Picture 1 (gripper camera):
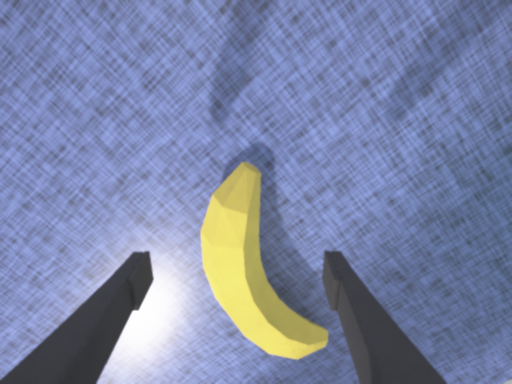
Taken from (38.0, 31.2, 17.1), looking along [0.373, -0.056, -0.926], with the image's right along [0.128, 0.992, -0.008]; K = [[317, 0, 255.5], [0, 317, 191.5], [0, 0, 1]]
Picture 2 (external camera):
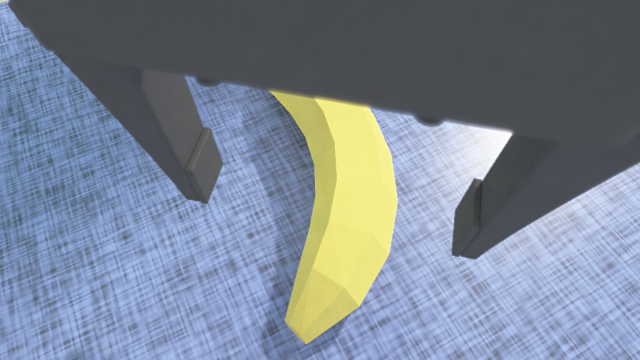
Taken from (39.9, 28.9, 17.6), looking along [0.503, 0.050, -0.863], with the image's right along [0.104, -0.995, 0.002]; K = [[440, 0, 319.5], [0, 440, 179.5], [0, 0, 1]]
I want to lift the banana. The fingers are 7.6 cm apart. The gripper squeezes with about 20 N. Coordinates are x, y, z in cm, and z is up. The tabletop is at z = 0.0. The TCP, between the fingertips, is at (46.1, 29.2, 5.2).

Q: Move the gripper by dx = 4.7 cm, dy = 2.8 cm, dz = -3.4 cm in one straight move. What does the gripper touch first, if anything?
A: The banana

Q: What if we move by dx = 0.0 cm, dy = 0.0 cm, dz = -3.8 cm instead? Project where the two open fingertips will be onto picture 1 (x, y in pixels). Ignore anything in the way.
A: (173, 224) and (309, 224)

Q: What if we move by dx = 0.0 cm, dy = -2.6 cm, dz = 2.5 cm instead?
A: (64, 311) and (265, 311)
